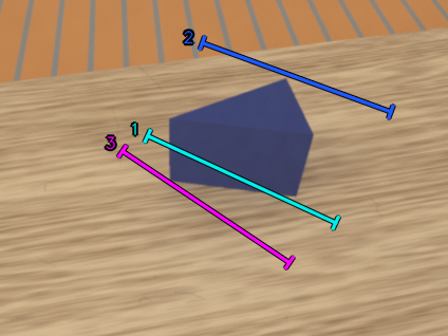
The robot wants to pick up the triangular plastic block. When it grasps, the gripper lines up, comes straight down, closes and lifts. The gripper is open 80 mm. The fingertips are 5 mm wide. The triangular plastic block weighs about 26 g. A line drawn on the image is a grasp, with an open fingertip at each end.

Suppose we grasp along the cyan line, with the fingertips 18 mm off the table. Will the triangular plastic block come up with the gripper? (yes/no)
yes
